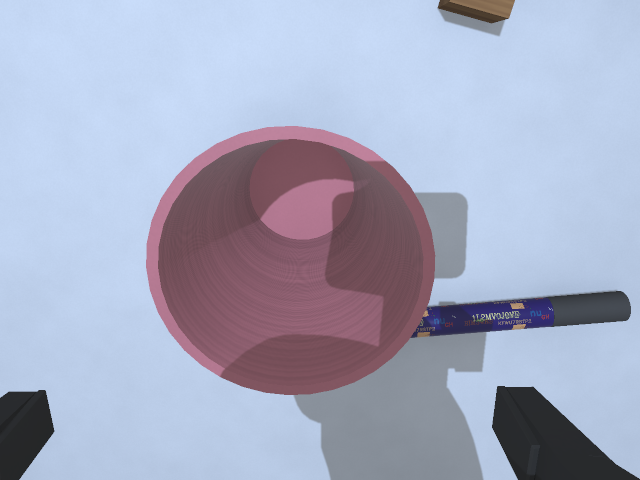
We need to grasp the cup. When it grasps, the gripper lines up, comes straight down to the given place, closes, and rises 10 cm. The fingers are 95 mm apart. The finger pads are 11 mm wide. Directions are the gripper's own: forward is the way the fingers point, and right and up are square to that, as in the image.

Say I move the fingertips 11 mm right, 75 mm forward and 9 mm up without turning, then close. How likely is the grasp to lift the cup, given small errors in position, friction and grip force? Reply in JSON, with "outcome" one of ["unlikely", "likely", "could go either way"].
{"outcome": "unlikely"}

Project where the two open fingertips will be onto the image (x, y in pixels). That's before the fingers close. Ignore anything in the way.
[184, 251] and [454, 249]

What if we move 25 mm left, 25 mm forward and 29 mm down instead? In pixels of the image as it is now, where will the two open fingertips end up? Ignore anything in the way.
[24, 442] and [363, 439]

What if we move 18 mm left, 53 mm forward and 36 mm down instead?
[97, 398] and [377, 396]

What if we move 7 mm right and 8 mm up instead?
[77, 378] and [530, 374]
